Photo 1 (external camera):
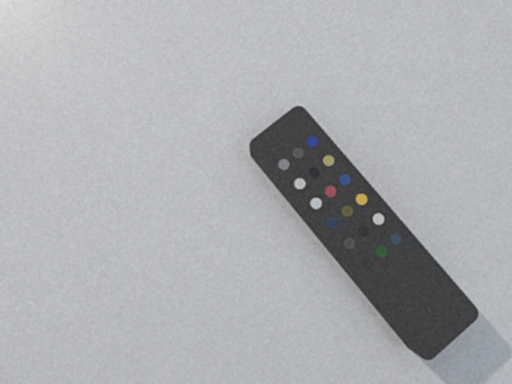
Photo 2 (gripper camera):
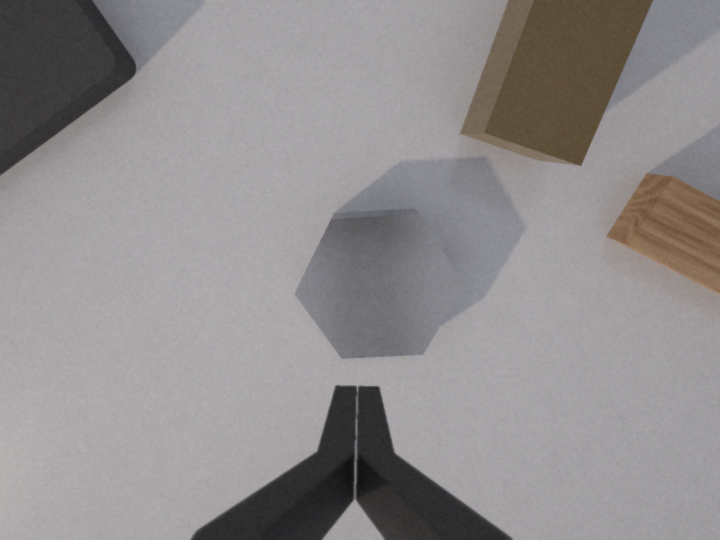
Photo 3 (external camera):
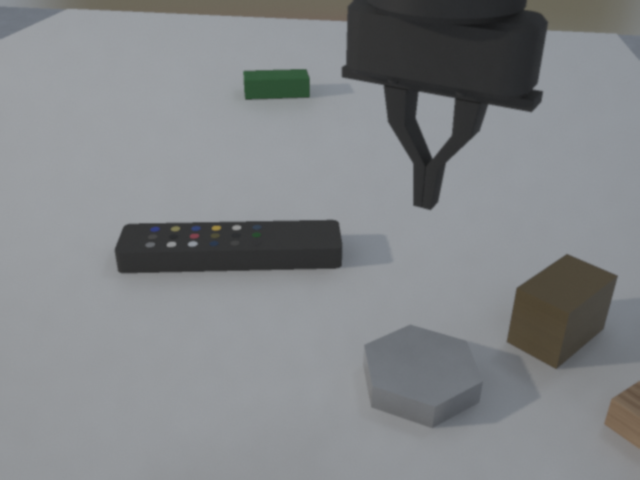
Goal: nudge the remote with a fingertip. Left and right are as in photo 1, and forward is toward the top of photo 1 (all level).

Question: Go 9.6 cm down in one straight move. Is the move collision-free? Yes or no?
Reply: Yes
